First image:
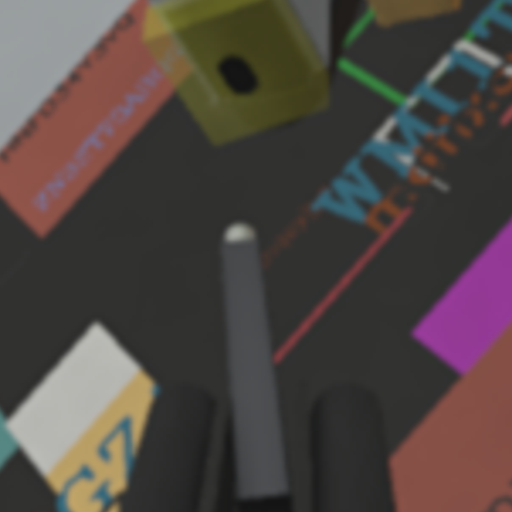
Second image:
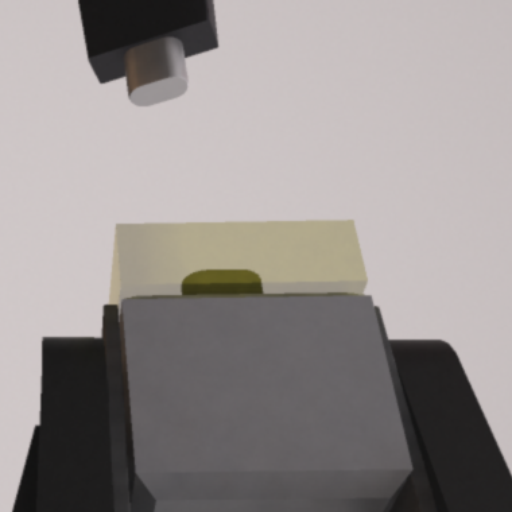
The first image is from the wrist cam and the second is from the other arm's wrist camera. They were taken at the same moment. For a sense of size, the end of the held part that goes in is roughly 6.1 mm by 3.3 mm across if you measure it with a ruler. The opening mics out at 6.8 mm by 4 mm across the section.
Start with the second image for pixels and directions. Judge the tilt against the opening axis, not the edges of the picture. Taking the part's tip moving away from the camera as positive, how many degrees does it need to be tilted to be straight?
-6°
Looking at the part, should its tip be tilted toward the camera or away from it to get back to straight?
toward
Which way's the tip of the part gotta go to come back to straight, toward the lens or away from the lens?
Toward
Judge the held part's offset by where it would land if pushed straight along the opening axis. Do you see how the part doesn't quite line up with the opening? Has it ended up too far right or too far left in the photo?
It's ended up too far left.
